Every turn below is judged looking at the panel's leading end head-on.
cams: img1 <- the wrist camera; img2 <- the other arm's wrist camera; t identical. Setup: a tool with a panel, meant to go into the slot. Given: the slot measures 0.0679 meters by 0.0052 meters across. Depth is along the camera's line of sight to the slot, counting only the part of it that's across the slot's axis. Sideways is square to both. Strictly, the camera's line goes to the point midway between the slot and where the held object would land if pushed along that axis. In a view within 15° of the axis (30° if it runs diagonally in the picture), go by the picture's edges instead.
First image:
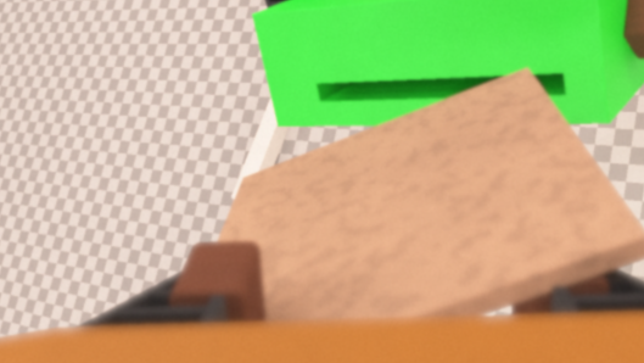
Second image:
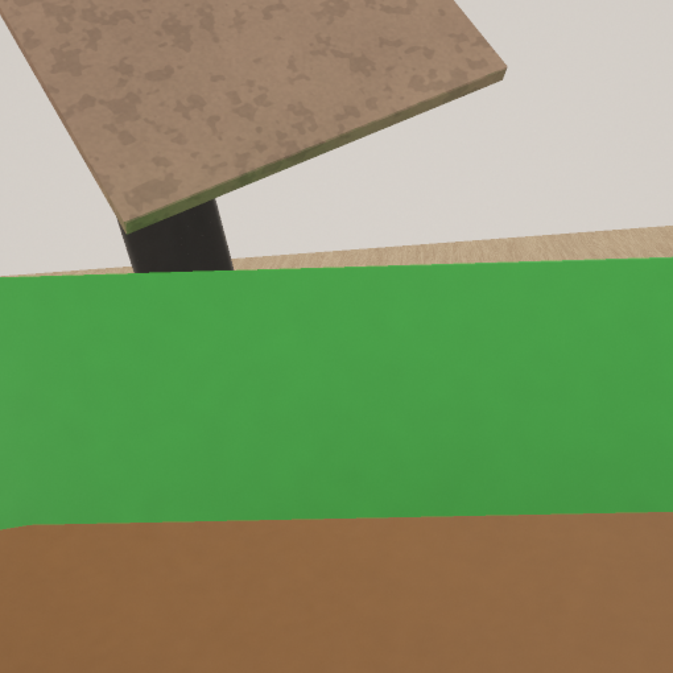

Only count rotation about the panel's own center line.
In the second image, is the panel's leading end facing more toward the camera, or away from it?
Toward
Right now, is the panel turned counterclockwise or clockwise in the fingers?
Clockwise
